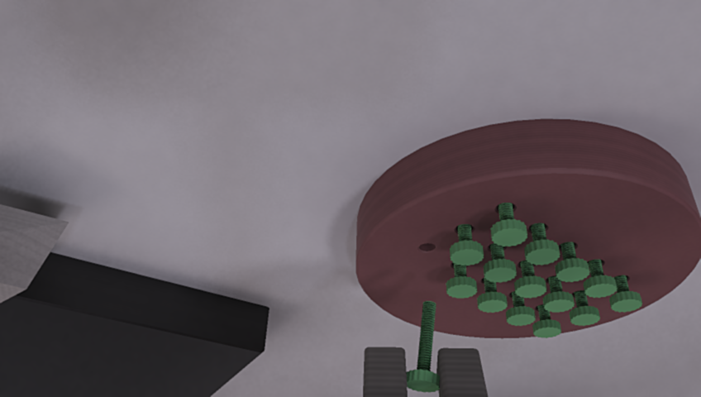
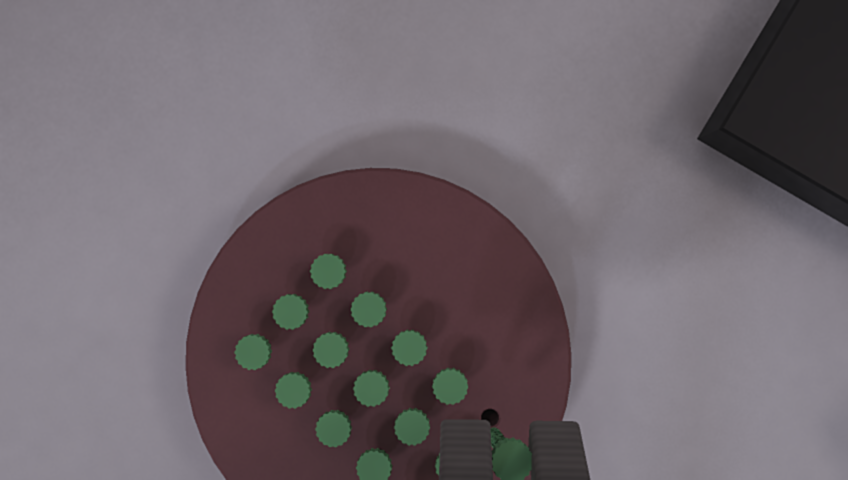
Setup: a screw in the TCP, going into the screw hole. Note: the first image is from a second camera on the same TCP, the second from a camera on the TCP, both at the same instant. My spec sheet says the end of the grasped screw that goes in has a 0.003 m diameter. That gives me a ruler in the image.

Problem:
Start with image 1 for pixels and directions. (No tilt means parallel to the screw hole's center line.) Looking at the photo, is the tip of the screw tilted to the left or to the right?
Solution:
To the right.
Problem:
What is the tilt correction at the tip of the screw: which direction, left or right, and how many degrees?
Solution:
Left, 7.0°
